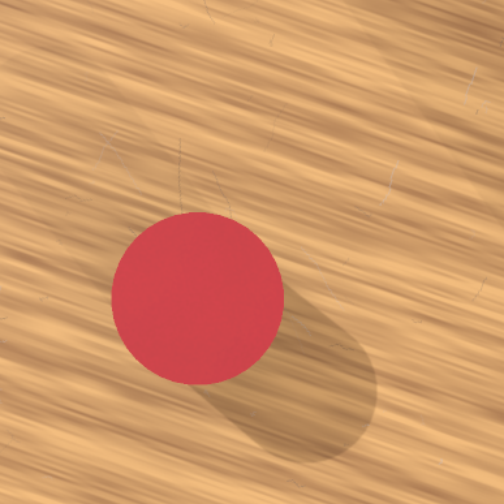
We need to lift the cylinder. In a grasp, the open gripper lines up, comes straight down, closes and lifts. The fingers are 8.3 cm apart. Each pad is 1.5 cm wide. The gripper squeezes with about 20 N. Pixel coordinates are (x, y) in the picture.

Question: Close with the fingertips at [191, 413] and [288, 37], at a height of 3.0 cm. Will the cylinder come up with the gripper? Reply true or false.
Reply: true
